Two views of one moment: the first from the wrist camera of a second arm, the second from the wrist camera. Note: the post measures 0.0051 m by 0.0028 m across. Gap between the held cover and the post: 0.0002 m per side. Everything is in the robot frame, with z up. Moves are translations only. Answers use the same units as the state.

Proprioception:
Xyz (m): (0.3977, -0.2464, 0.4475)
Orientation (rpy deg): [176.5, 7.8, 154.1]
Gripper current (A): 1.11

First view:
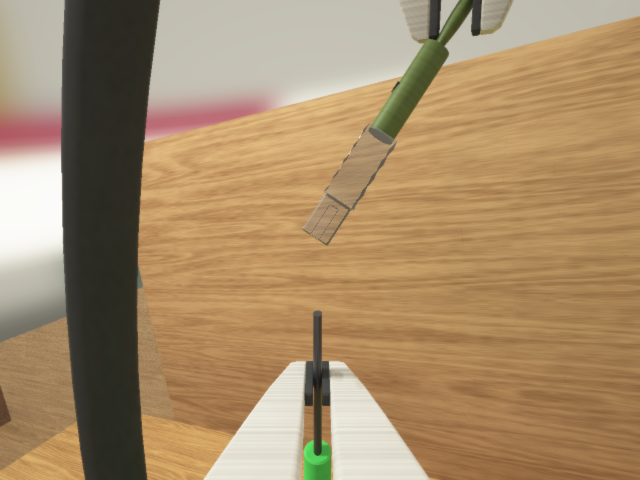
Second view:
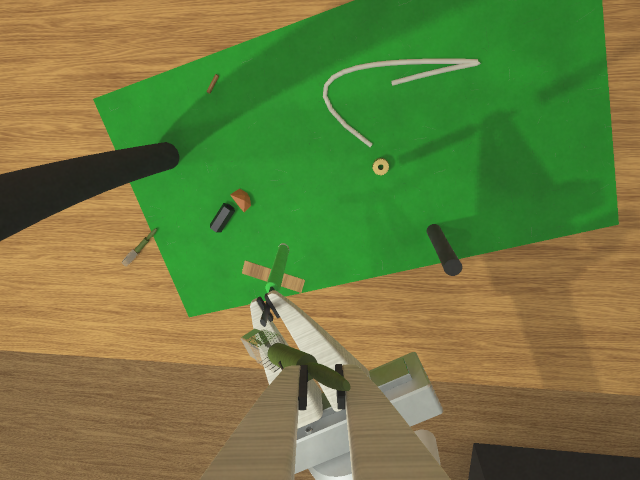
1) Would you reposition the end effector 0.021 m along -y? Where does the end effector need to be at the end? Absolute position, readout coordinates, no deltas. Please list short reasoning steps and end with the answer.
Now at (0.3977, -0.2464, 0.4475)
Move by (0.0000, -0.0210, 0.0000)
x: 0.3977 + 0.0000 = 0.3977
y: -0.2464 - 0.0210 = -0.2674
z: 0.4475 + 0.0000 = 0.4475
Final answer: (0.3977, -0.2674, 0.4475)
